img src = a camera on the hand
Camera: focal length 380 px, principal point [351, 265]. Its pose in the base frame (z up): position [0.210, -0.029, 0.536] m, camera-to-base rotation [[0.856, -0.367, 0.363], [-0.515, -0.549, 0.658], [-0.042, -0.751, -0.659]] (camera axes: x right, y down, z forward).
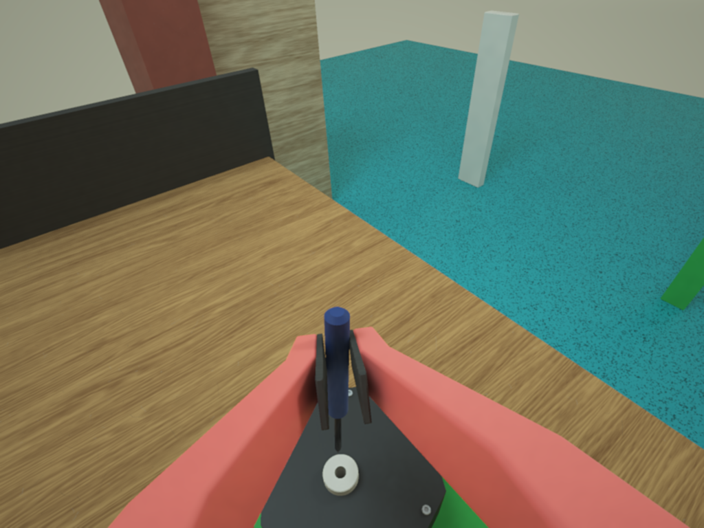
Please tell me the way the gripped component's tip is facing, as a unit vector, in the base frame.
[-0.09, -0.04, -0.99]
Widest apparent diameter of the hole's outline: 13 px
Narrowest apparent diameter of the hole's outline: 12 px
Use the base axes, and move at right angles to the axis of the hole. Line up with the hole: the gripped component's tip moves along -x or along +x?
-x
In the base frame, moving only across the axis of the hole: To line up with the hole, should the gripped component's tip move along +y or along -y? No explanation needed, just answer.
-y
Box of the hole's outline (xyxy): [334, 466, 346, 478]
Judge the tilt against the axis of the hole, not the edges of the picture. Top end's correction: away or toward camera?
toward
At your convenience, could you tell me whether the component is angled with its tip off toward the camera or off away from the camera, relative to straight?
Toward
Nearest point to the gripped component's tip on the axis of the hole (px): [338, 458]
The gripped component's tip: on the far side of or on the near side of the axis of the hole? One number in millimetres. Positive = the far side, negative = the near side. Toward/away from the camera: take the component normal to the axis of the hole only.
2.8
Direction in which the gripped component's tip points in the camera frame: [-0.02, 0.80, 0.60]
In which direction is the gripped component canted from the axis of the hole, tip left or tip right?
Left
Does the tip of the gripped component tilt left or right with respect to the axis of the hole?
Left
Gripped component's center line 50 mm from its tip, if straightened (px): [329, 399]
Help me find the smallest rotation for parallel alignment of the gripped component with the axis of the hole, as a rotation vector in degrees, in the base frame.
[2, -5, 0]
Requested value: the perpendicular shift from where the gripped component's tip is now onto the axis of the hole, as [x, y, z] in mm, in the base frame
[-1.3, -2.5, 0.0]
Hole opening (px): [340, 472]
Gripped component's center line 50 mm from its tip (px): [337, 390]
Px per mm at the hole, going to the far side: 2.1
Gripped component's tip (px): [338, 452]
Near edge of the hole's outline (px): [341, 478]
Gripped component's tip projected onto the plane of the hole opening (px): [340, 466]
